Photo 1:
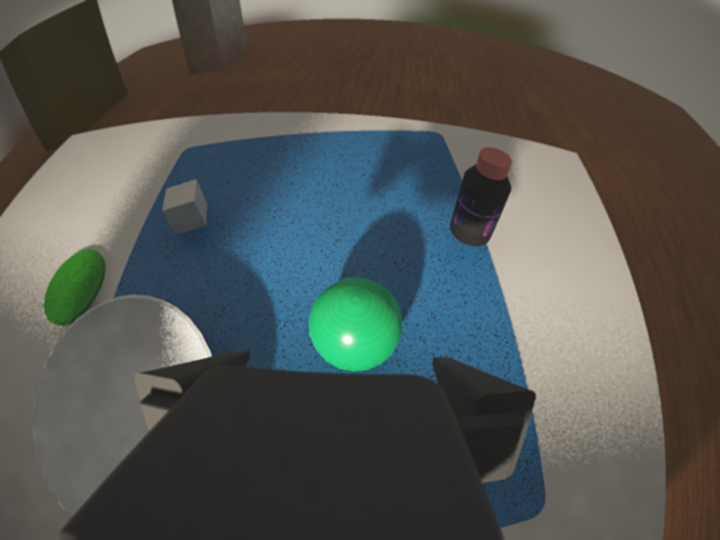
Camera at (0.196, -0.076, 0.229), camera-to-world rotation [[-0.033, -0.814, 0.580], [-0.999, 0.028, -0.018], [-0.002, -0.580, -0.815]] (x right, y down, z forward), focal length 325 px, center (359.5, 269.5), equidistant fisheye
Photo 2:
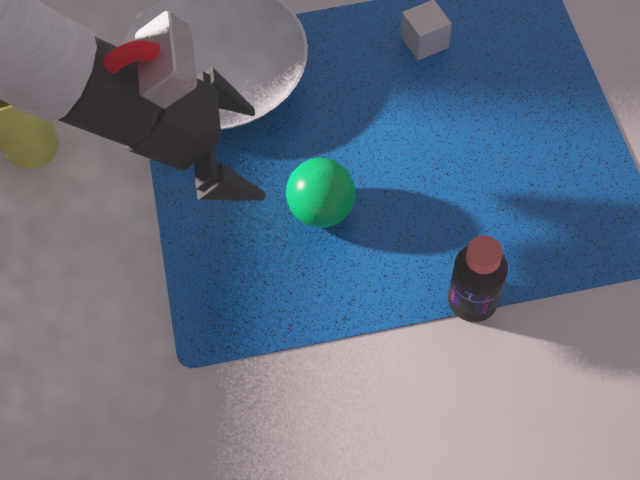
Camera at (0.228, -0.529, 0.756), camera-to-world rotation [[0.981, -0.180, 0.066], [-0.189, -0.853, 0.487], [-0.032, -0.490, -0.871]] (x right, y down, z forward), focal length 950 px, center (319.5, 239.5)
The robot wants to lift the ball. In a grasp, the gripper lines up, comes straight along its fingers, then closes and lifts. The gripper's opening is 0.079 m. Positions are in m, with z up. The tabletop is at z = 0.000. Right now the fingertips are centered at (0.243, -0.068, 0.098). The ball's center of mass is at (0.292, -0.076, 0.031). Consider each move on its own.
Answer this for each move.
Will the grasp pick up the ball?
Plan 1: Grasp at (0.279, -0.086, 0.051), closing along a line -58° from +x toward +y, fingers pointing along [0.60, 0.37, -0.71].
No
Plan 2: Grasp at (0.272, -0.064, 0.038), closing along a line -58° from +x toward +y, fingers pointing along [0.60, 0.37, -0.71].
No
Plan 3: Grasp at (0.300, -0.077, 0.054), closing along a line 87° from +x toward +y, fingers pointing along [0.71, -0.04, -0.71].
No
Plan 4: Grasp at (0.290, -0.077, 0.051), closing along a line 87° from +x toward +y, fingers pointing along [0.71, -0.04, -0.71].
No
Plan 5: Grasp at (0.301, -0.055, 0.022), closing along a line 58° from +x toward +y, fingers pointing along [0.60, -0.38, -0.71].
No
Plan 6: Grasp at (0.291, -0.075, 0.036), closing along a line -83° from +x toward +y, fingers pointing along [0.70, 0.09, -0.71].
Yes
